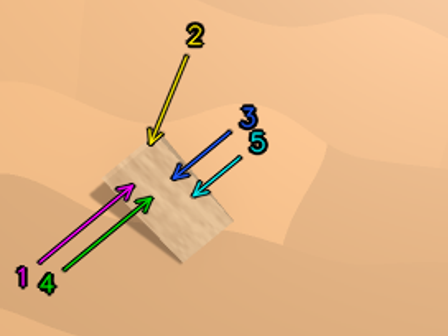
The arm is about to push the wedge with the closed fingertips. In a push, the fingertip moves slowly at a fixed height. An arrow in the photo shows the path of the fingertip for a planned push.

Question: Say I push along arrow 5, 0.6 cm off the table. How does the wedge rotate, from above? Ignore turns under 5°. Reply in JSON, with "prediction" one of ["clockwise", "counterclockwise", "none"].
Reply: {"prediction": "clockwise"}
